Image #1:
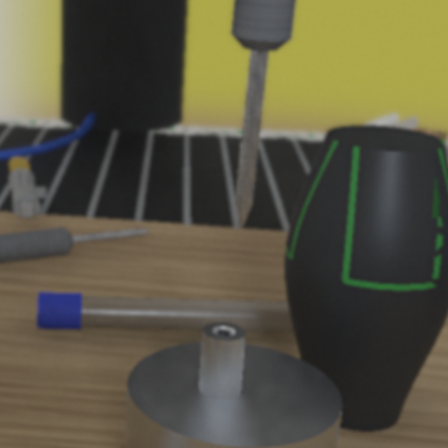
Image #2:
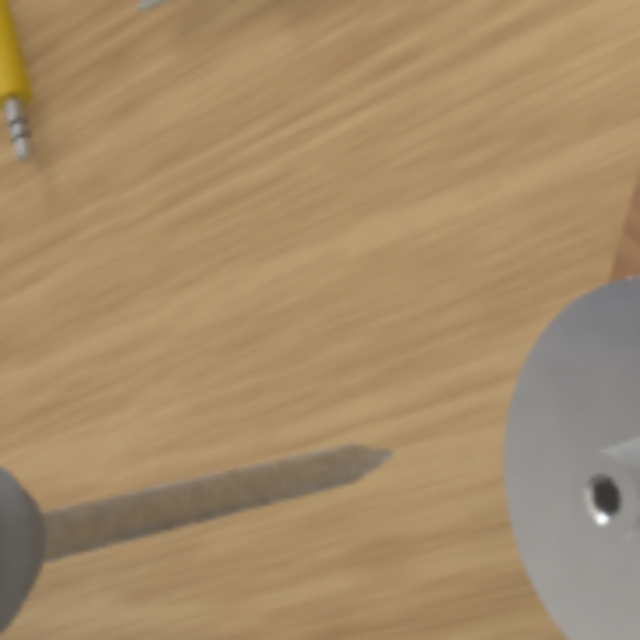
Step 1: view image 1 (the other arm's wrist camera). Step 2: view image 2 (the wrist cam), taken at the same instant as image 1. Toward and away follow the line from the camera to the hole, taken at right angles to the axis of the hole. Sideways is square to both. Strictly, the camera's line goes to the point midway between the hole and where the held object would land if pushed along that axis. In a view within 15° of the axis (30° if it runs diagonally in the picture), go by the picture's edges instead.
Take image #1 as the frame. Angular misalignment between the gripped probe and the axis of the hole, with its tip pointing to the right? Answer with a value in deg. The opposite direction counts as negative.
-1
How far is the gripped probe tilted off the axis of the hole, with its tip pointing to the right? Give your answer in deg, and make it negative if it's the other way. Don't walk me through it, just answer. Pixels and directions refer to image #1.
-1
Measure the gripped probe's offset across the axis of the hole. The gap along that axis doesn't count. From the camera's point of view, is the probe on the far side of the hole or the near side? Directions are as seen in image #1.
The near side
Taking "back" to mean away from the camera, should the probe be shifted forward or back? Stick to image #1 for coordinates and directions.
back
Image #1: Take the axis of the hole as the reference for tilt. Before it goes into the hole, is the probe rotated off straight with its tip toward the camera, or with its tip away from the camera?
It's rotated with its tip away from the camera.
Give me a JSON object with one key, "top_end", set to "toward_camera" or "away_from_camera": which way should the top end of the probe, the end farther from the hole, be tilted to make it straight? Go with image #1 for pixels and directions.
{"top_end": "away_from_camera"}
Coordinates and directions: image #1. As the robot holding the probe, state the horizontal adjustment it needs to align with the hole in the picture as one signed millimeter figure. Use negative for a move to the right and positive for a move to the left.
+1.7 mm
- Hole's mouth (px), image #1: (224, 331)
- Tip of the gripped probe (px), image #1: (241, 227)
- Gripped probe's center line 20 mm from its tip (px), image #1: (252, 117)
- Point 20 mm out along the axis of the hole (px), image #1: (231, 233)
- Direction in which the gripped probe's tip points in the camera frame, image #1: [-0.05, 0.95, 0.31]
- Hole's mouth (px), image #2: (603, 498)
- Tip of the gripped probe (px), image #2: (392, 453)
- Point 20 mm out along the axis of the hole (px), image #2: (463, 554)
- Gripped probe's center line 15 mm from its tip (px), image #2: (242, 489)
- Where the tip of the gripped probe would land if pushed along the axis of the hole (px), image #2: (569, 402)
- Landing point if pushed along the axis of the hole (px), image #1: (231, 353)
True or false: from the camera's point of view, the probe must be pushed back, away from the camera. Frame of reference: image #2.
False
